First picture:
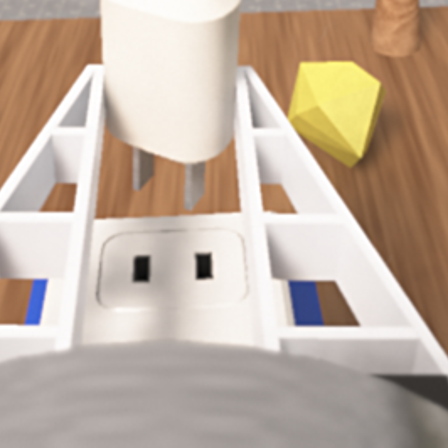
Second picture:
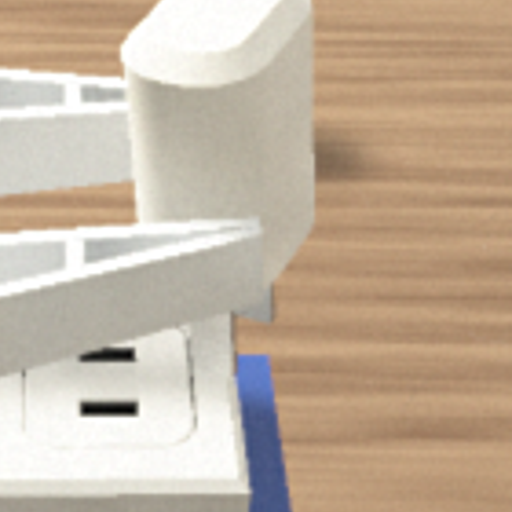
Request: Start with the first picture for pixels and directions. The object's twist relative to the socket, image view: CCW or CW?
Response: CW
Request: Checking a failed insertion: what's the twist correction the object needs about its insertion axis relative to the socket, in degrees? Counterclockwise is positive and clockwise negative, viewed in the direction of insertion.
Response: 29.3°
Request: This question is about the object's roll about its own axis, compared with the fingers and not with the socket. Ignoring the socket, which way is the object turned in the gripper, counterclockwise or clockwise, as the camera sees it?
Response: It's turned clockwise in the gripper.
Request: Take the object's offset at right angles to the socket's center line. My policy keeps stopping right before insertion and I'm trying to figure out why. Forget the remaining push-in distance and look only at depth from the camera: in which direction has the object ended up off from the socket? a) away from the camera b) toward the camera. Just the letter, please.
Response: a
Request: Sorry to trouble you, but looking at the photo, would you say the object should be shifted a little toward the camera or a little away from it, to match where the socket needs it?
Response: toward
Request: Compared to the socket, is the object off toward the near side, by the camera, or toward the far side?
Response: Toward the far side, 18 mm.
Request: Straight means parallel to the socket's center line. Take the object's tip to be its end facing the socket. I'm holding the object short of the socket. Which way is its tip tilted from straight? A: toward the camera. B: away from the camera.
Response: B
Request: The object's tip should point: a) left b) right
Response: b
